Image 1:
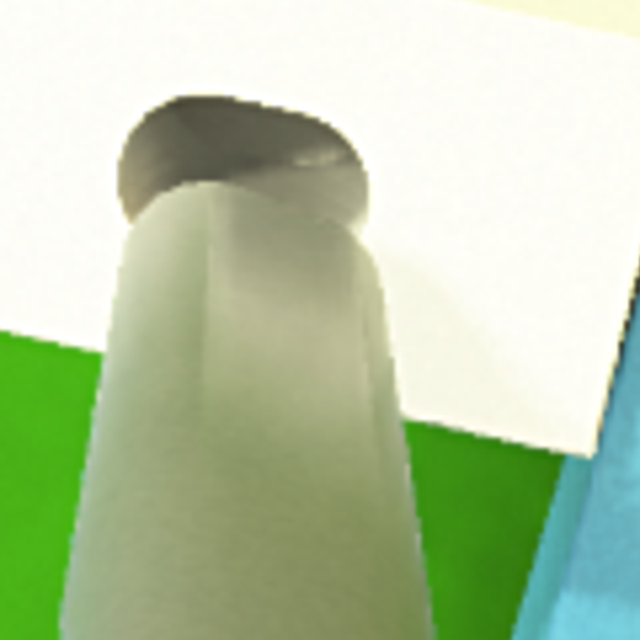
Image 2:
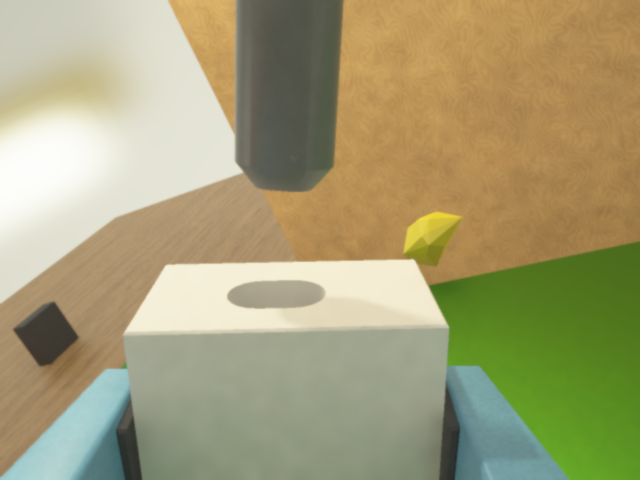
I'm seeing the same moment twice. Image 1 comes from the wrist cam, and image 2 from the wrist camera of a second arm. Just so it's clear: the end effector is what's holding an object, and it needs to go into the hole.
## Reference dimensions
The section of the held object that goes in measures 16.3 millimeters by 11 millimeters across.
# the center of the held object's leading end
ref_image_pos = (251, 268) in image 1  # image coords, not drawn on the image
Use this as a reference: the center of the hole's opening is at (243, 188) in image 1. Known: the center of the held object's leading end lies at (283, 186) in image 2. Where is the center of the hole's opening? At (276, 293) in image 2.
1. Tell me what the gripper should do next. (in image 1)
Tilt the object's tail end 4° left, pivoting on its leading end. Roll it 9° counterclockwise, as seen from its tail end. Move the object 1.9 mm left. Then guide it straight in.
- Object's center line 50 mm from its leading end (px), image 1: (249, 549)
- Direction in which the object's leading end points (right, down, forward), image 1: [-0.02, -0.21, 0.98]
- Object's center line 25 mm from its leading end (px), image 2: (288, 25)
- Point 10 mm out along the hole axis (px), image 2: (274, 239)
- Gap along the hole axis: 19.1 mm
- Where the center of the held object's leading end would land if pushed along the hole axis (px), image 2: (287, 293)
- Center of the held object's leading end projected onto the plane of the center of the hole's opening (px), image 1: (270, 193)

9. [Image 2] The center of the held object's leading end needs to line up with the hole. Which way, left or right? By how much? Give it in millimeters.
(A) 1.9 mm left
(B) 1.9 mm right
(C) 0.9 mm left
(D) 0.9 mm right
A
